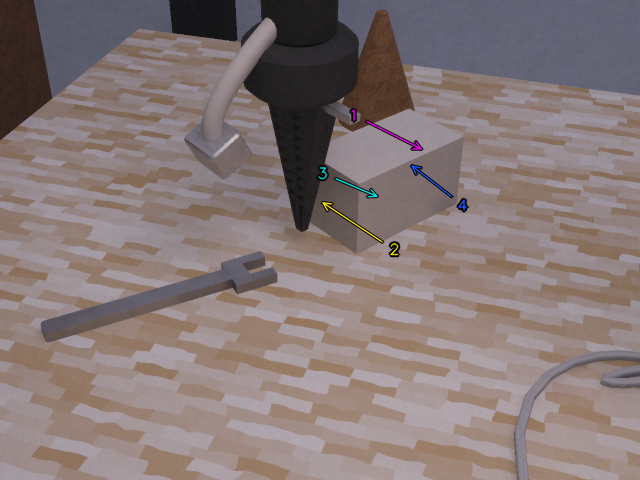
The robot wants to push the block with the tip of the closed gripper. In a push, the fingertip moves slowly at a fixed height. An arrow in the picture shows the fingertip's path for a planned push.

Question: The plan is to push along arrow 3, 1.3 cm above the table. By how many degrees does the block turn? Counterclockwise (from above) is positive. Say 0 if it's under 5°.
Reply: 0
